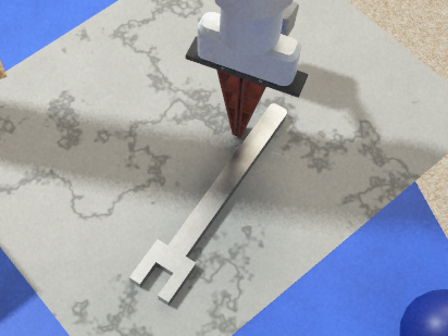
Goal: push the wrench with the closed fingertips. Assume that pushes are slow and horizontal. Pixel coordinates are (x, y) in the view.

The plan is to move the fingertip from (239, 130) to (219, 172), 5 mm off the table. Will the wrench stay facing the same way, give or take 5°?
Yes
